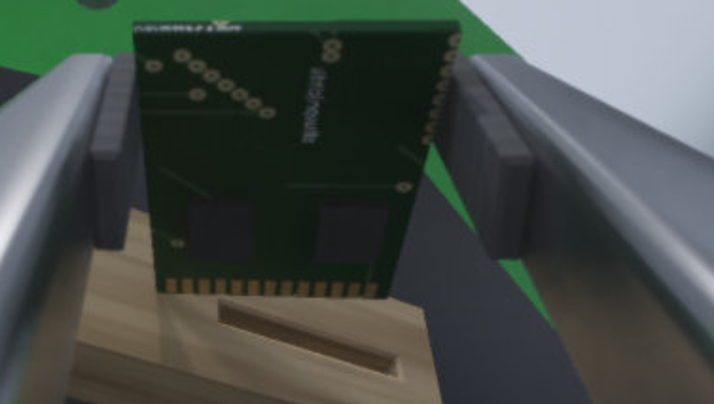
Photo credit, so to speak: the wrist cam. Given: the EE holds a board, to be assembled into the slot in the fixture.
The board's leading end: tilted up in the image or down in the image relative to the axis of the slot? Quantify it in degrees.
down, 20 deg
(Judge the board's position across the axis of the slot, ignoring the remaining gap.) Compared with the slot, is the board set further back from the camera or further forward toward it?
Further forward
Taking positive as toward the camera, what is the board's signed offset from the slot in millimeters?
+9.6 mm
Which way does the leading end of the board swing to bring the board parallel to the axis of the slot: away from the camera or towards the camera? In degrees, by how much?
towards, 26 deg
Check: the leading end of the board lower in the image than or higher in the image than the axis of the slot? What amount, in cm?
higher, 0.79 cm
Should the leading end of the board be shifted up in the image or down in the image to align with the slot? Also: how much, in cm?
down, 0.79 cm
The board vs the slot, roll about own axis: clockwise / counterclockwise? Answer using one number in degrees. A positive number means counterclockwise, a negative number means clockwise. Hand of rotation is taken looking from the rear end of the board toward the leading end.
-1
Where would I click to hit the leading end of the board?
[269, 291]
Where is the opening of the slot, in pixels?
[313, 340]
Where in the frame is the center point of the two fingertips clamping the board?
[284, 93]
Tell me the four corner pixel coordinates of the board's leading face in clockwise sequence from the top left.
[156, 282], [385, 288], [387, 300], [156, 294]
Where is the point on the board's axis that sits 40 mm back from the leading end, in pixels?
[289, 76]
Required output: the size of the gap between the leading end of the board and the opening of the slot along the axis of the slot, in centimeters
0.76 cm
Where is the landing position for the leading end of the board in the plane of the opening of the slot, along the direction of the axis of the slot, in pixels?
[235, 316]
